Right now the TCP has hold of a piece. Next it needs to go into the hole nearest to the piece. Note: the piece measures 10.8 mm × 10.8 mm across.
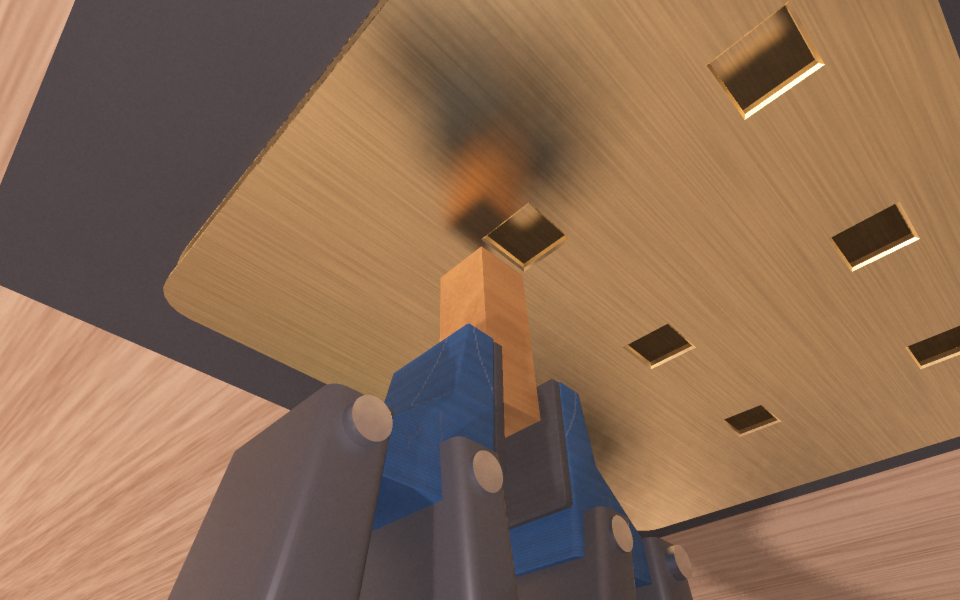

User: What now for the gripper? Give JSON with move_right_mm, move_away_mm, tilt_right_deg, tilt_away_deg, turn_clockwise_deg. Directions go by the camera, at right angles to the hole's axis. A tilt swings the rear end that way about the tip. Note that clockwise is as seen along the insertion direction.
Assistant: {"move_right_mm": 8.7, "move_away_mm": -2.2, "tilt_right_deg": -2, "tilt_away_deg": -2, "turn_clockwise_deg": 0}
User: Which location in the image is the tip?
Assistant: [481, 276]
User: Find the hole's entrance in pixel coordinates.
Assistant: [526, 239]
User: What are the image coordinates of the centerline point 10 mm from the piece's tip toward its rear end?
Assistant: [483, 317]
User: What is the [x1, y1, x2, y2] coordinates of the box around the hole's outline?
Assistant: [484, 205, 568, 269]
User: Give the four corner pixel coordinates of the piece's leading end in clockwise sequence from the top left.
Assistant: [440, 277], [481, 246], [522, 275], [481, 303]
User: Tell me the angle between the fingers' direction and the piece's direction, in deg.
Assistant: 3
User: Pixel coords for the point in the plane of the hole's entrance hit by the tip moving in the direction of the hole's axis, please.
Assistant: [481, 249]
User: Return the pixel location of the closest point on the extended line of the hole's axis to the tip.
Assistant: [528, 265]
